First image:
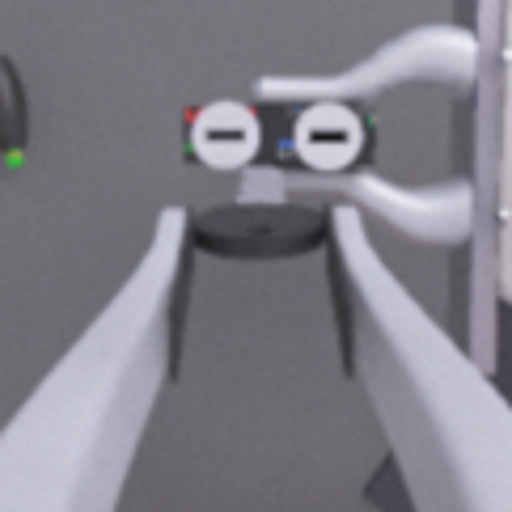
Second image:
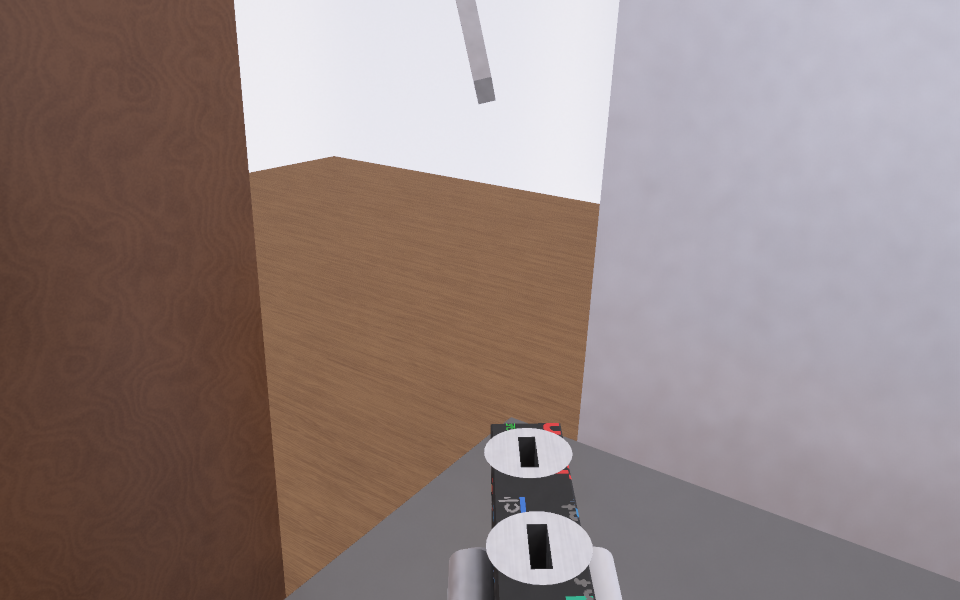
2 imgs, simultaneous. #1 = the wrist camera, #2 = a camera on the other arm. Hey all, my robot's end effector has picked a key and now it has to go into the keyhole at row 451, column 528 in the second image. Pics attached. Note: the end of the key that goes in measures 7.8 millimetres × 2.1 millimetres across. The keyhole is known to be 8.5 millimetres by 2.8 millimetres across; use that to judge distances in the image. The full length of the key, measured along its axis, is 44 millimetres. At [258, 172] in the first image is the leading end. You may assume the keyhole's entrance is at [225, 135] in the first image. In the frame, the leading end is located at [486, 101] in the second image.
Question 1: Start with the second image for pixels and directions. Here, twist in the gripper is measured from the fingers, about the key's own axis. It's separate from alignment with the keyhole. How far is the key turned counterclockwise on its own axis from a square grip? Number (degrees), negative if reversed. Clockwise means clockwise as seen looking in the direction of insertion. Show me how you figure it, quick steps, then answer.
Across its leading end, its midline runs from [478, 103] to [495, 99]
Square in the fingers, that would run from [478, 103] to [495, 99]
So it's rolled about 0°
Answer: 0
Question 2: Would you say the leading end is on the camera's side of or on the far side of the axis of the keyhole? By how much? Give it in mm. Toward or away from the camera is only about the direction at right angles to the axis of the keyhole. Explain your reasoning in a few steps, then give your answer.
Leading end at [486, 101], keyhole at [528, 451]
Gap along the axis ≈ 54.2 mm
Pushed straight in, it lands at [490, 479]
Its miss has a component of 28.3 px towards the camera
Scale that way ≈ 3.85 px/mm
Offset = 28.3 / 3.85 = 7.4 mm
Answer: 7.4 mm to the camera's side
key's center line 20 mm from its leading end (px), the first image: [258, 203]
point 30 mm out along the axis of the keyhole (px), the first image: [220, 135]
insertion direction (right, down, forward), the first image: [0.02, -0.05, 1.00]
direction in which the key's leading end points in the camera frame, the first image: [0.02, -0.26, 0.97]
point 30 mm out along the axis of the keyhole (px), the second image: [530, 271]
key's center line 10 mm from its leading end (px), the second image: [467, 13]
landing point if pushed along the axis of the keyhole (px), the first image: [259, 164]
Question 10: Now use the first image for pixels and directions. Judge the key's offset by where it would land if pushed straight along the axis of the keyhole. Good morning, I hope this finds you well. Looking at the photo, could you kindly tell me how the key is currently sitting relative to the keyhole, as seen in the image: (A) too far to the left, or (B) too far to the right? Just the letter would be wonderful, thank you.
B
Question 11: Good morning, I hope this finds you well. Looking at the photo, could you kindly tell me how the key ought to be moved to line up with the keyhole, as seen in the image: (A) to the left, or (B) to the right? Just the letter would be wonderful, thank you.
A
